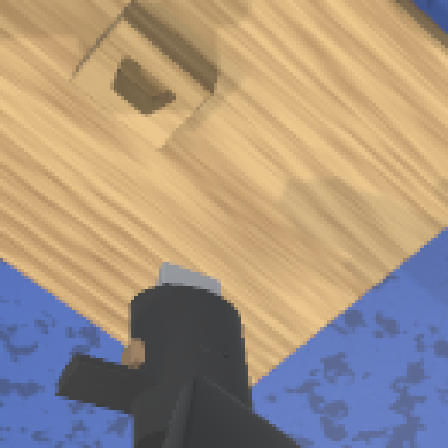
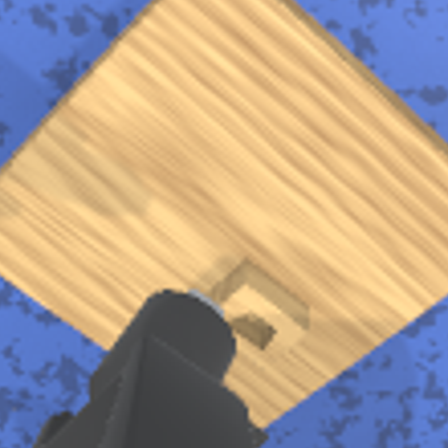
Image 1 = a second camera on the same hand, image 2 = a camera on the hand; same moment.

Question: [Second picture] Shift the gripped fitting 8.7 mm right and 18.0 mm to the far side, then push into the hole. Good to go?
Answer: No. Tilt the gripped fitting's back end 12° right and 10° to the far side, pivoting on its tip. Turn it 11° clockwise, as seen from its back end. Then make that move, and push it straight in.
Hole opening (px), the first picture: [140, 89]
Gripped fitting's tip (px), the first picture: [183, 282]
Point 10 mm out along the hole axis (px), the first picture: [126, 122]
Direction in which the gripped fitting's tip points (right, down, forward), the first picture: [-0.12, -0.71, 0.69]
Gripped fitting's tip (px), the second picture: [201, 310]
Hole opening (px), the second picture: [254, 329]
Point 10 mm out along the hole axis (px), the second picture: [251, 367]
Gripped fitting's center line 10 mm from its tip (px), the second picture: [181, 342]
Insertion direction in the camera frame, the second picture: [0.07, -0.58, 0.81]
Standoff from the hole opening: 18.3 mm
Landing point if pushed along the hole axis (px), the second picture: [211, 240]
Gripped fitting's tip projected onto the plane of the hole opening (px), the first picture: [201, 209]

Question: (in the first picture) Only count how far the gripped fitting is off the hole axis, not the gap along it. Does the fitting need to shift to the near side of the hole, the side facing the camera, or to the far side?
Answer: near

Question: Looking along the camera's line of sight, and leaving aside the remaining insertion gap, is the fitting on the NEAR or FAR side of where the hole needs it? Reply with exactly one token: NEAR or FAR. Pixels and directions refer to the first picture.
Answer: FAR
